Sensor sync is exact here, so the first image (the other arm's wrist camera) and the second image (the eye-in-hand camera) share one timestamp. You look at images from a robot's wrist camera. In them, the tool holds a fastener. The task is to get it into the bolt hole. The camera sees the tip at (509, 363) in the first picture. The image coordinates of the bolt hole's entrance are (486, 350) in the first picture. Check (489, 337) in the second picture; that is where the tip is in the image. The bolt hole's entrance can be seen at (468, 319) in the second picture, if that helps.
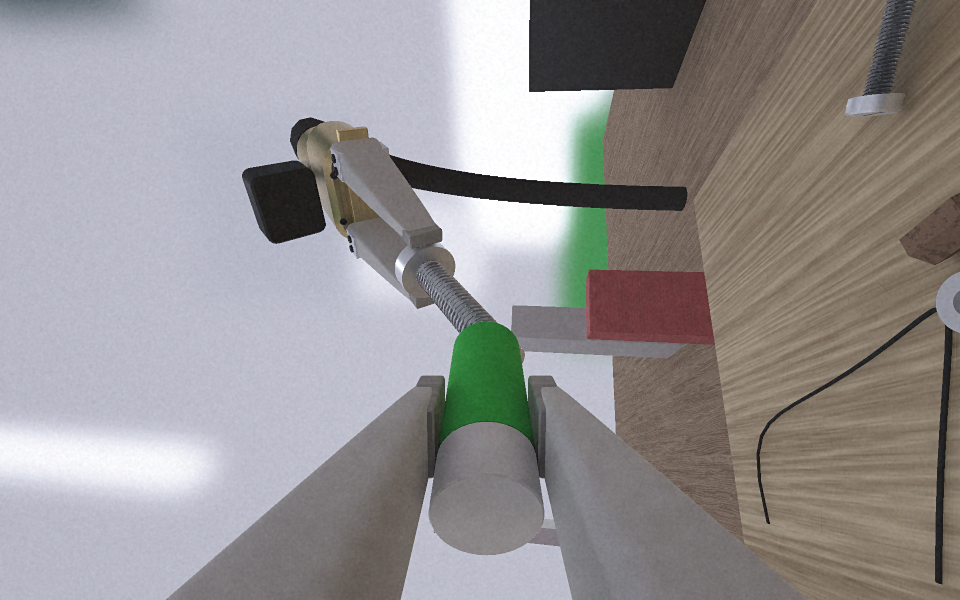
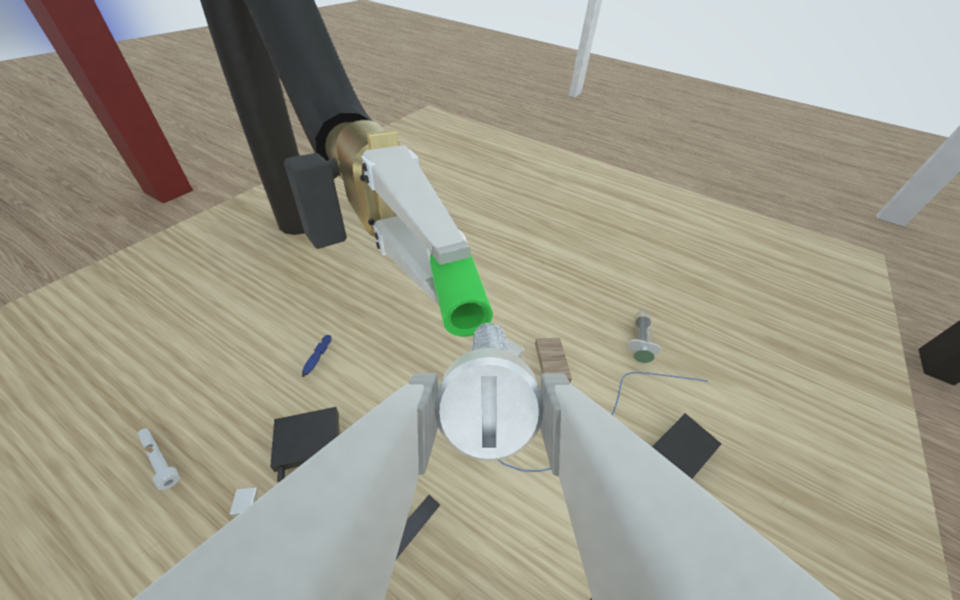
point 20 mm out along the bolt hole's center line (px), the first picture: (486, 326)
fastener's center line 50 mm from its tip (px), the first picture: (451, 297)
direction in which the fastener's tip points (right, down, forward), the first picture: [0.52, 0.53, -0.67]
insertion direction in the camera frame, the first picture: [0.00, 0.39, -0.92]
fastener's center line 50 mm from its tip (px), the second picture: (489, 370)
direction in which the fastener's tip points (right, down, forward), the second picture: [0.01, -0.14, 0.99]
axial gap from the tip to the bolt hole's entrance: 5.6 mm
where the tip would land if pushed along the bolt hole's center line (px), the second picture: (486, 330)
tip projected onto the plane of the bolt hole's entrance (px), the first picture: (510, 371)
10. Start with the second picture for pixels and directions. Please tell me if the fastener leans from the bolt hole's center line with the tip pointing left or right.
right
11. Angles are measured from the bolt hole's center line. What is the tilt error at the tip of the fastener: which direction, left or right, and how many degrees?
Right, 5°
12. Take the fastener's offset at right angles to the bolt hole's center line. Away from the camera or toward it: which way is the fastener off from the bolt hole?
away
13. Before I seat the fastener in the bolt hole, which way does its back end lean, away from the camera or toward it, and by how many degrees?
Toward the camera, by 34 degrees.
